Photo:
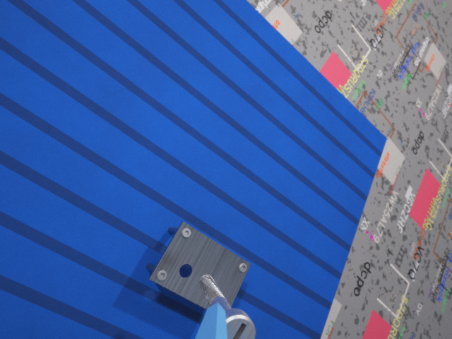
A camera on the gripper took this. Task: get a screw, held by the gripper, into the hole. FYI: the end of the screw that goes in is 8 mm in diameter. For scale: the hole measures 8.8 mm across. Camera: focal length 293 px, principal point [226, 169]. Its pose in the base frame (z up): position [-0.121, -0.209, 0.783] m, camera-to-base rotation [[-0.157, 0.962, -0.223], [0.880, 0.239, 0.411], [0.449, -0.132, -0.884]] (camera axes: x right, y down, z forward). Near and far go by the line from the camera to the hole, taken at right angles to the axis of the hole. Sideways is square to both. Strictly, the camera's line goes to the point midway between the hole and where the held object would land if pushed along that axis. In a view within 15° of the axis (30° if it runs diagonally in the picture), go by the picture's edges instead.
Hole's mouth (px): [185, 270]
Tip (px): [206, 281]
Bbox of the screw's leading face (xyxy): [199, 274, 212, 288]
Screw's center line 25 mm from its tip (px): [217, 300]
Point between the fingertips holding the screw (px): [231, 325]
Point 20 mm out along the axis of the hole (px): [196, 276]
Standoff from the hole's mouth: 35 mm
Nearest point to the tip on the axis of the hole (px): [206, 281]
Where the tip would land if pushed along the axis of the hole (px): [185, 270]
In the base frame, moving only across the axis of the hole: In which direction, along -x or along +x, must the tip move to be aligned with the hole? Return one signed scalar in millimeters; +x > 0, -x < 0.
0
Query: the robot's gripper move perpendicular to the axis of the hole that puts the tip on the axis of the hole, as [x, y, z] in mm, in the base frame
[0.2, 0.3, 0.0]
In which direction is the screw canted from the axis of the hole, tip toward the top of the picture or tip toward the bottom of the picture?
Up
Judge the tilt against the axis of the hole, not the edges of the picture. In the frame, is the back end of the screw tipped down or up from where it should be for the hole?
down
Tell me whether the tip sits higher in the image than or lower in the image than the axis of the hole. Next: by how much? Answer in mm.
0 mm
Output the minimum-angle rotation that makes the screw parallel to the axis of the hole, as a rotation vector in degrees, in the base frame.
[-9, -10, 0]
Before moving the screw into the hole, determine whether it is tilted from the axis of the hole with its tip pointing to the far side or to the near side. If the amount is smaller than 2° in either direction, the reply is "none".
Far side
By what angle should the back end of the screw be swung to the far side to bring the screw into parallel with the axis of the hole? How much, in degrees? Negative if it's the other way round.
5
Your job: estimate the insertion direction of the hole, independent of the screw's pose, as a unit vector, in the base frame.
[0.00, 0.00, -1.00]
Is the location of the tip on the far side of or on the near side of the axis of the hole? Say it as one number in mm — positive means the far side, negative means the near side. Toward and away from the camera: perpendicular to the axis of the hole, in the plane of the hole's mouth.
0
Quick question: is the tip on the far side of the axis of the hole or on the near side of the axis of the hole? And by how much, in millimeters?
0 mm
